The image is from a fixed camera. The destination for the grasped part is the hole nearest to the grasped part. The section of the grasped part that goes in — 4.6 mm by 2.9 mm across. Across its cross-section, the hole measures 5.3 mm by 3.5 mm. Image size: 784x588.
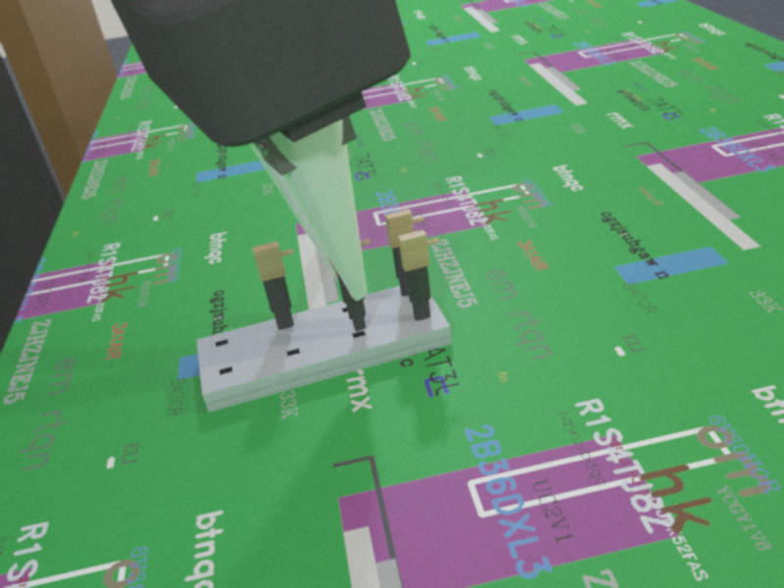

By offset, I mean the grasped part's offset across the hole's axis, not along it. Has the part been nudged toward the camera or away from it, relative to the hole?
Away from it
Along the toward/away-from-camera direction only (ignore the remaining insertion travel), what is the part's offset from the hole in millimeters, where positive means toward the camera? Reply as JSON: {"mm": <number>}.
{"mm": -1.9}
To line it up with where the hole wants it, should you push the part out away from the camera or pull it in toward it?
Pull in
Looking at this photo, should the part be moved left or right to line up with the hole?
It should be moved left.
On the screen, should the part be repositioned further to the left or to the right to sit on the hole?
It should be repositioned further to the left.
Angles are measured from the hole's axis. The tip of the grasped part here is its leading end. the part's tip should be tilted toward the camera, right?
yes
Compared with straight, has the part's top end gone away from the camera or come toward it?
Toward
